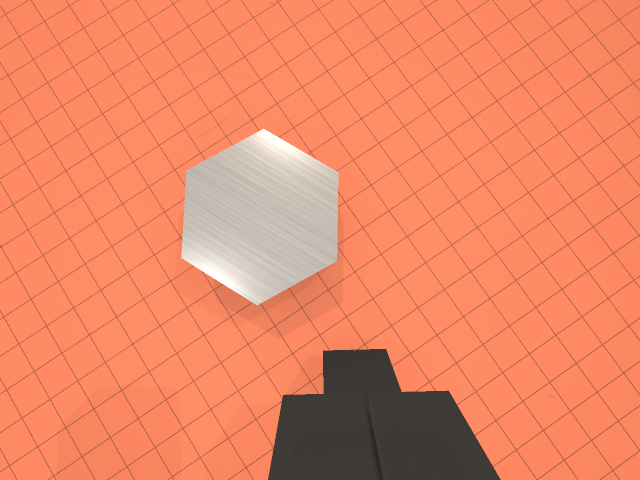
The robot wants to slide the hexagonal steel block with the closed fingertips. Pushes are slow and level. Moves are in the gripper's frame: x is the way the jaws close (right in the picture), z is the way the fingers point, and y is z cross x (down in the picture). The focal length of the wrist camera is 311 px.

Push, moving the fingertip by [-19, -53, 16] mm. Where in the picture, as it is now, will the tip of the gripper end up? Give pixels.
[300, 234]

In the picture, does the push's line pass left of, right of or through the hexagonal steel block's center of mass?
Right of it

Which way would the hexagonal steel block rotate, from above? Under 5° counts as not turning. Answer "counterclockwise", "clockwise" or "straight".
counterclockwise
